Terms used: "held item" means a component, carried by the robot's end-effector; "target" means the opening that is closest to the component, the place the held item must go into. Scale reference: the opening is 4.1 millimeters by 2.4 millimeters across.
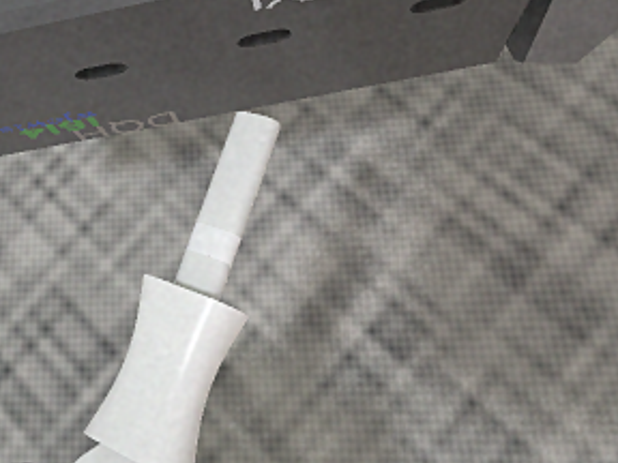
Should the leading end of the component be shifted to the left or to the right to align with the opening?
right
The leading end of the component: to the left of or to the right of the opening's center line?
left
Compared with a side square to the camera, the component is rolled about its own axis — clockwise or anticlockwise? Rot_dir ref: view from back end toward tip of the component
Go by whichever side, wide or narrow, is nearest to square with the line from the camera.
anticlockwise
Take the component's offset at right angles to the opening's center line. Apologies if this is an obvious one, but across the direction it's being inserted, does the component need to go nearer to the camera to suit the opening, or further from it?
further
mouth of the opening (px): (264, 38)
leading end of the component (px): (258, 118)
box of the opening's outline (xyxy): [239, 29, 290, 46]
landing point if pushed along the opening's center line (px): (242, 38)
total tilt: 30°
